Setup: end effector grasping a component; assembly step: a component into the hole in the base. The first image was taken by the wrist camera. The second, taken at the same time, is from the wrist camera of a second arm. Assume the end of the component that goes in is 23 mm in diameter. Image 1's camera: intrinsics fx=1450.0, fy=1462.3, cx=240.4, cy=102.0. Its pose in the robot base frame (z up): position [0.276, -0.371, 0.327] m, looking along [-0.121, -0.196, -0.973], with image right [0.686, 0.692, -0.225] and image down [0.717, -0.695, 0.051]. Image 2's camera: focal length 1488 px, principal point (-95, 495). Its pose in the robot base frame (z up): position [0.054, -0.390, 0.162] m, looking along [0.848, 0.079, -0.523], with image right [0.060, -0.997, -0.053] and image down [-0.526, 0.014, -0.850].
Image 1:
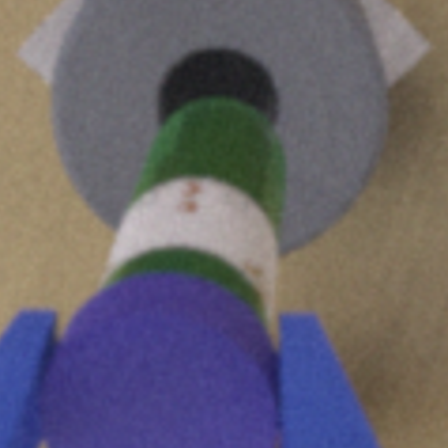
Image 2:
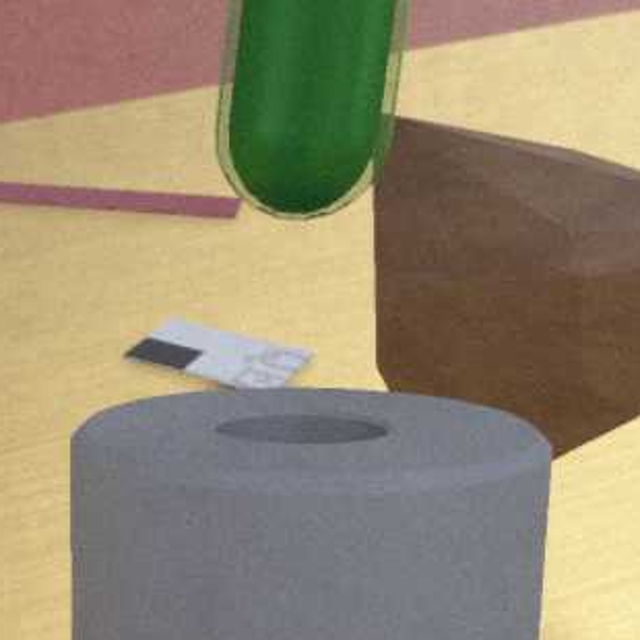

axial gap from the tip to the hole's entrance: 28.7 mm

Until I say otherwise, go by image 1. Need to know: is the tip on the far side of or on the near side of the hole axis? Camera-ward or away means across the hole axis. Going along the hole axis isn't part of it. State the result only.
near side
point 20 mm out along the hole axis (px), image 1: (216, 139)
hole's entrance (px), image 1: (218, 108)
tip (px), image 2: (291, 218)
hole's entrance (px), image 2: (300, 425)
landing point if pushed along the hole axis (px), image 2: (285, 426)

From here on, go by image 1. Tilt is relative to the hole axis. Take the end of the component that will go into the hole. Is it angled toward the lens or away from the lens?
Toward the lens

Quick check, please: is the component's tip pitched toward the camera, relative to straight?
Yes
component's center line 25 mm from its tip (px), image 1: (209, 203)
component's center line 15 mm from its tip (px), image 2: (305, 105)
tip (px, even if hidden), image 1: (223, 145)
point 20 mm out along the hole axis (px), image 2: (304, 282)

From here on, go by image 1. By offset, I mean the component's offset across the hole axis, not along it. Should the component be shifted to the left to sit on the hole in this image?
Yes

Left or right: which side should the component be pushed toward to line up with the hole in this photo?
left
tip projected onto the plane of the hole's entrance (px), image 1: (225, 100)

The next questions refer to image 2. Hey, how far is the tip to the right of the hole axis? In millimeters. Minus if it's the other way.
-2.1

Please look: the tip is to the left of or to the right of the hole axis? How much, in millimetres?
2.1 mm left
